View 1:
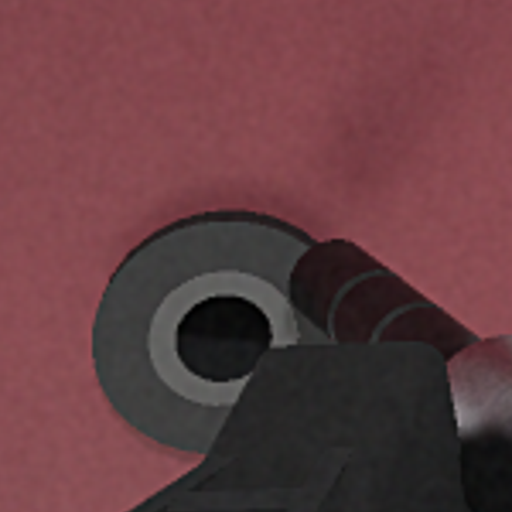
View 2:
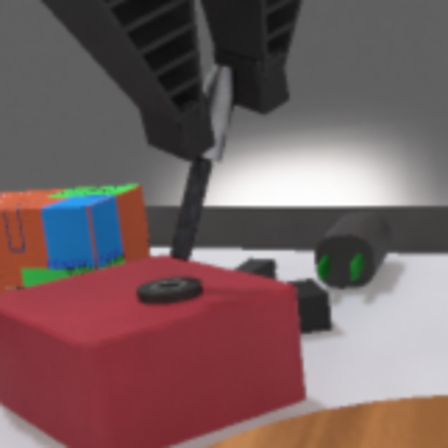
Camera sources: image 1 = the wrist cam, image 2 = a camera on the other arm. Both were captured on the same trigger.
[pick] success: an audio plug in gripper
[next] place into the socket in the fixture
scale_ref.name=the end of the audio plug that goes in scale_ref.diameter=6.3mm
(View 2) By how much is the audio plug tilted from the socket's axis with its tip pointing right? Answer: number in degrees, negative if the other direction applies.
-20
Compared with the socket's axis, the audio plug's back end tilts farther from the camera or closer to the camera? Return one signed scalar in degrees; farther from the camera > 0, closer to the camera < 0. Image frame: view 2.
+8
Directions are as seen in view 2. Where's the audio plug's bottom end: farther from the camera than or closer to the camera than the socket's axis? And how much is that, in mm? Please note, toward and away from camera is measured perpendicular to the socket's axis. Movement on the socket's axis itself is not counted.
farther, 9 mm
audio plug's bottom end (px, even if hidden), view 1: [326, 276]
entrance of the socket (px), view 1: [224, 338]
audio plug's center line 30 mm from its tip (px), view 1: [494, 413]
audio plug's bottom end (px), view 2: [179, 259]
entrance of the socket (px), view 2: [168, 285]
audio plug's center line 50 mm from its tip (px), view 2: [219, 89]
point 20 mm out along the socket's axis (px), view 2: [159, 216]
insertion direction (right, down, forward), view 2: [0.12, 0.96, 0.24]
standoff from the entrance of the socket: 5 mm
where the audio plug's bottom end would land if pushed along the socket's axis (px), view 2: [181, 276]
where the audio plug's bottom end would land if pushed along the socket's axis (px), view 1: [328, 256]
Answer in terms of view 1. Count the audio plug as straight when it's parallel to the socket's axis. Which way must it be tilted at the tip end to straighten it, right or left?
right
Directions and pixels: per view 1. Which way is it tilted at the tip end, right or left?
left
